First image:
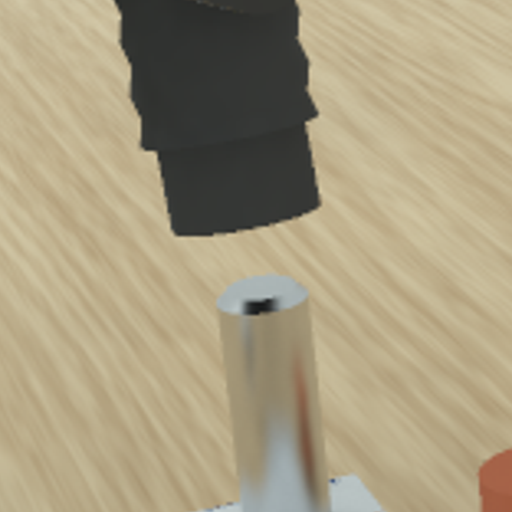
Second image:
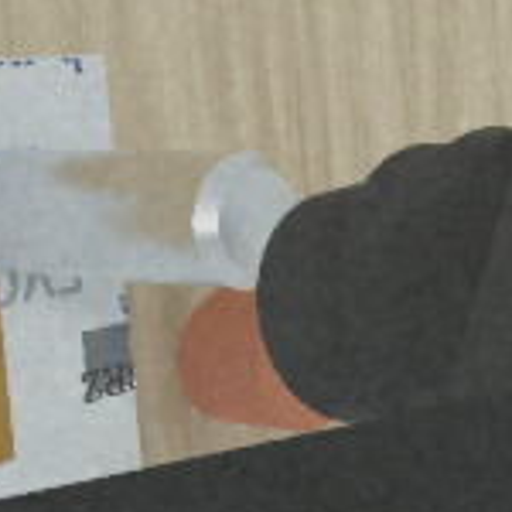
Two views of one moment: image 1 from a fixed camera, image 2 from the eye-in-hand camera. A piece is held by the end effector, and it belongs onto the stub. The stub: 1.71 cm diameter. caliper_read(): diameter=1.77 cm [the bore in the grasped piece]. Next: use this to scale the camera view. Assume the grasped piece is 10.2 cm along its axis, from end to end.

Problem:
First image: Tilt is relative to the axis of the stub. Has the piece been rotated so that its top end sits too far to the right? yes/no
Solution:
no
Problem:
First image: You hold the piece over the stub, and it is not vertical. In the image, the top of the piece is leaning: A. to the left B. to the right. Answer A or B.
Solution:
A
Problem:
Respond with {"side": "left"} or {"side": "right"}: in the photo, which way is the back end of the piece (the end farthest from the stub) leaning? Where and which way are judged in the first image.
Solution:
{"side": "left"}
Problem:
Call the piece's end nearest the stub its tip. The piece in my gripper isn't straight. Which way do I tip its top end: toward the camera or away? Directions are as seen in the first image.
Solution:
Toward the camera.
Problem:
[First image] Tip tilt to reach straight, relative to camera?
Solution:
10° away from the camera.
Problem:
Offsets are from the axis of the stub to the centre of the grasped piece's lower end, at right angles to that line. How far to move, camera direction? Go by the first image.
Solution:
9.4 mm away from the camera.
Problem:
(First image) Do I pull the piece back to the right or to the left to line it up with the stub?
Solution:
right
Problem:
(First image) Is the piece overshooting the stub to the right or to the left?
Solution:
left
